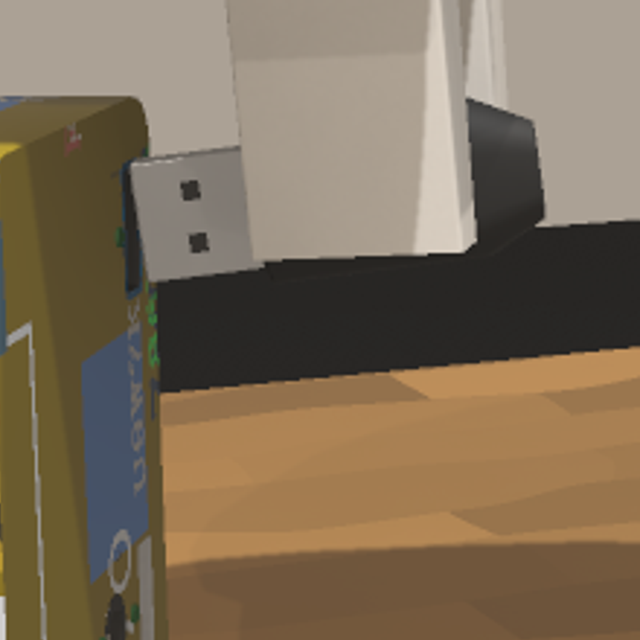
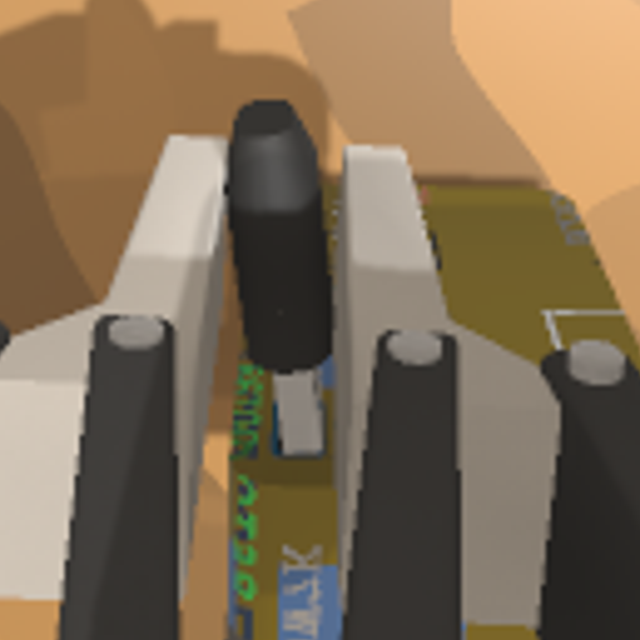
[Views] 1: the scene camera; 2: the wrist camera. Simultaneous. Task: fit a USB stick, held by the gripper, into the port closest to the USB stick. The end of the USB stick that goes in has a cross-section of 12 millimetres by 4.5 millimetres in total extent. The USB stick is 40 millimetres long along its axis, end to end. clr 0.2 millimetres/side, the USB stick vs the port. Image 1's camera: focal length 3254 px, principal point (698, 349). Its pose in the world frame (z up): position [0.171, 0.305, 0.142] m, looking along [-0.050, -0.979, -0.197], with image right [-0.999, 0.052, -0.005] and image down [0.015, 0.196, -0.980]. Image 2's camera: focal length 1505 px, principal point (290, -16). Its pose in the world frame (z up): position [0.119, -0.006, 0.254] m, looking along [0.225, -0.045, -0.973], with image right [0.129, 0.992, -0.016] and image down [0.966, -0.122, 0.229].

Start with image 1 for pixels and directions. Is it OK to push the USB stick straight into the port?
Not yet. Swing the USB stick's rear end 7.9° down in the image and 6.1° towards the camera, pivoting on its tip. Shift the USB stick 0.8 mm down in the image and 0.7 mm away from the camera. Then push it straight in.
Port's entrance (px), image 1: (131, 228)
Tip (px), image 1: (140, 220)
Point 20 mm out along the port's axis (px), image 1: (328, 231)
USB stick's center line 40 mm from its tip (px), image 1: (538, 169)
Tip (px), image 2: (302, 422)
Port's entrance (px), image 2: (298, 426)
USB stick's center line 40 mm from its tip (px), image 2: (264, 118)
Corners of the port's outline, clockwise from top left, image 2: (279, 400), (318, 401), (318, 454), (276, 453)
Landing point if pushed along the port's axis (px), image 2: (302, 430)
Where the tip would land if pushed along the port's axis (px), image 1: (130, 220)
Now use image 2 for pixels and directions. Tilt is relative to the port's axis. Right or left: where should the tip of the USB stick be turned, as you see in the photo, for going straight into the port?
left
